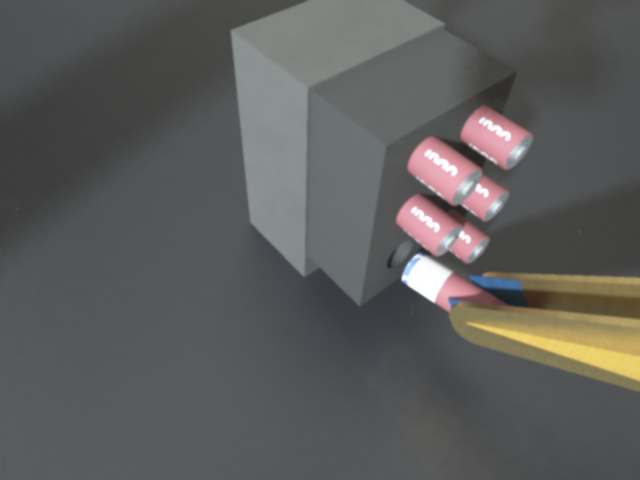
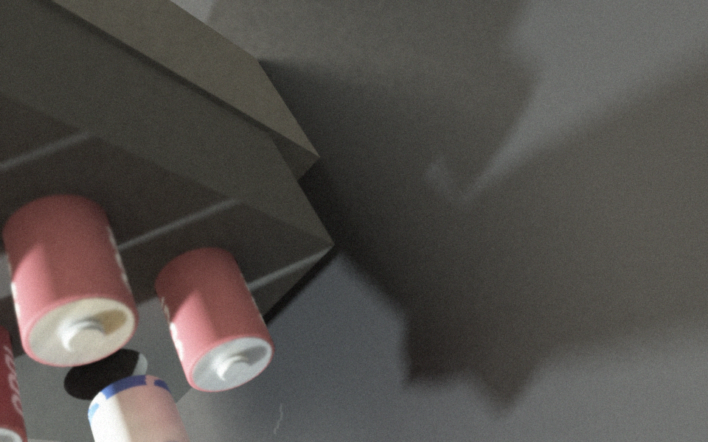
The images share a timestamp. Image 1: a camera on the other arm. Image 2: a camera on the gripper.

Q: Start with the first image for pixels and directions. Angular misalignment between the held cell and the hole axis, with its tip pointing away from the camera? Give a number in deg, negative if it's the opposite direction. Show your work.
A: If it were straight, the held cell would be seen about 71° from end-on
It's seen about 72° from end-on
Its tail end leans 72 - 71 = 1° further from the camera, so its tip points nearer to the camera
Answer: -1
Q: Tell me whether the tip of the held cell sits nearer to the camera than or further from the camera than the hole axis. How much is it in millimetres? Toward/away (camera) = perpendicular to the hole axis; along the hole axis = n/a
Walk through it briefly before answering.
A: The first image: tip at (412, 266), hole at (399, 254)
The second image: tip at (129, 403), hole at (106, 374)
Let g be the gap along the axis, d the offset away from the first image's camera, and s the offset downward in the first image
s ≈ 0.5 mm
In the first image it looks 7.2 mm out along the axis: 0.94 g + 0.35 d = 7.2
In the second image it looks 2.5 mm across the axis (right is positive): 0.99 d - 0.16 s = 2.5
Solving: g = 6.7 mm, d = 2.6 mm
Answer: 2.6 mm further
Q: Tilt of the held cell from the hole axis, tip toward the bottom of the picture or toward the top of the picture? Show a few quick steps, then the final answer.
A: Tip at (412, 266)
20 mm back along its center line: (454, 293)
If it were straight, that would be at (449, 299)
The difference has a component of 7.3 px toward the top of the picture
At about 2.59 px/mm, that's 7.3 / 2.59 = 2.8 mm
Its tail end leans asin(2.8 / 20) = 8° that way, so its tip points toward the bottom of the picture
Answer: Down
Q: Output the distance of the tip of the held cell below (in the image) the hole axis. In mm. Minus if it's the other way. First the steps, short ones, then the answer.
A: Tip at (412, 266), hole at (399, 254)
Gap along the axis ≈ 6.7 mm
Pushed straight in, it lands at (400, 256)
Its miss has a component of 1.2 px toward the bottom of the picture
Scale that way ≈ 2.45 px/mm
Offset = 1.2 / 2.45 = 0.5 mm
Answer: +0.5
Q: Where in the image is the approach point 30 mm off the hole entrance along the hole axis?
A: (456, 303)
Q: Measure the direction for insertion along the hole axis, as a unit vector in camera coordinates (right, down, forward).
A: [-0.64, -0.60, 0.48]
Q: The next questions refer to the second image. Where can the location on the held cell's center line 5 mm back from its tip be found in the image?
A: (136, 423)
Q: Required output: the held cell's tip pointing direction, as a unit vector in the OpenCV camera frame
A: [-0.47, -0.55, 0.69]
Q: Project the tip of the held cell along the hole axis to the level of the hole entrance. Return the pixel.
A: (121, 373)
